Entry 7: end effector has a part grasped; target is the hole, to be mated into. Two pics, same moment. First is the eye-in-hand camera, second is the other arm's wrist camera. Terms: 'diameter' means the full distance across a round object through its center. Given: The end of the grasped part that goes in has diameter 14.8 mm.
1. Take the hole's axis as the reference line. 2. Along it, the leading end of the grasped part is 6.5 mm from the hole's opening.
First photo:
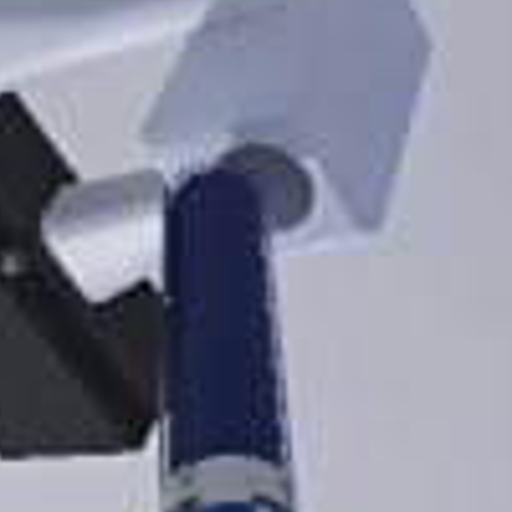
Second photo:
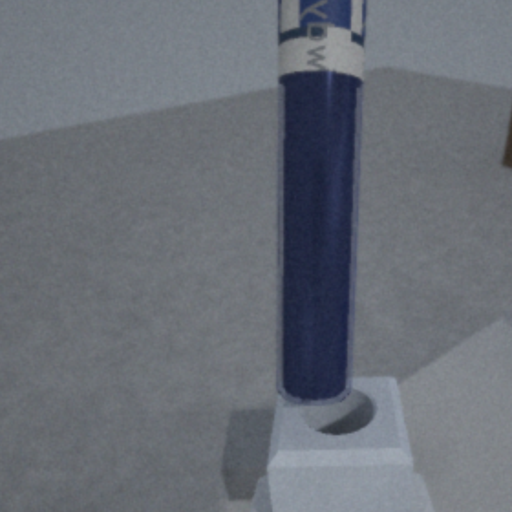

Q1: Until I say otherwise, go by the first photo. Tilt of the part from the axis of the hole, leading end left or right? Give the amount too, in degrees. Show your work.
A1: Leading end at (215, 200)
50 mm back along its center line: (225, 459)
If it were straight, that would be at (99, 477)
The difference has a component of 109.6 px right
At about 8.98 px/mm, that's 109.6 / 8.98 = 12.2 mm
Its rear end leans asin(12.2 / 50) = 14° that way, so its leading end points left
=> Left, 14°

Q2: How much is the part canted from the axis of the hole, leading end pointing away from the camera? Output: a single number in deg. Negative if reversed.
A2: 10

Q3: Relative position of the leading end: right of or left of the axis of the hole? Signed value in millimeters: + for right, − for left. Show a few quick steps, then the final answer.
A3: Leading end at (215, 200), hole at (262, 189)
Gap along the axis ≈ 6.5 mm
Pushed straight in, it lands at (227, 172)
Its miss has a component of 39.0 px left
Scale that way ≈ 7.01 px/mm
Offset = 39.0 / 7.01 = 5.6 mm
=> -5.6

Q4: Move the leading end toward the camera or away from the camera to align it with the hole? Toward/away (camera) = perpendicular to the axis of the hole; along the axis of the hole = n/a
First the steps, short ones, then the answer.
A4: The first photo: leading end at (215, 200), hole at (262, 189)
The second photo: leading end at (314, 392), hole at (337, 406)
Let g be the gap along the axis, d the offset away from the first photo's camera, and s the offset to the right in the first photo
s ≈ -5.6 mm
In the first photo it looks 3.7 mm out along the axis: 0.66 g + 0.75 d + 0.02 s = 3.7
In the second photo it looks 2.8 mm out along the axis: 0.76 g - 0.47 d + 0.44 s = 2.8
Solving: g = 6.5 mm, d = -0.7 mm
=> Away

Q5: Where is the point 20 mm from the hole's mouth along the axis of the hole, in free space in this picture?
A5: (226, 283)

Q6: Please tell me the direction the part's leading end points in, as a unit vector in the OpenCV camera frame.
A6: [-0.02, -0.60, 0.80]

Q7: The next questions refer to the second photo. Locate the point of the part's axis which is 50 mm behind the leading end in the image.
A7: (319, 123)

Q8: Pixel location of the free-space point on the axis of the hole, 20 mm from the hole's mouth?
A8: (335, 324)

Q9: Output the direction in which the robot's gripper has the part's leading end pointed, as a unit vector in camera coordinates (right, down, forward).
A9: [-0.03, 0.98, 0.21]

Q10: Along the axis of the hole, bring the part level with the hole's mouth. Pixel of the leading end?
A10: (315, 418)

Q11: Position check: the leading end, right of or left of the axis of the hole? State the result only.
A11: Left

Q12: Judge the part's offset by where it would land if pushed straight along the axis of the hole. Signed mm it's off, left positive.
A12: 4.6 mm
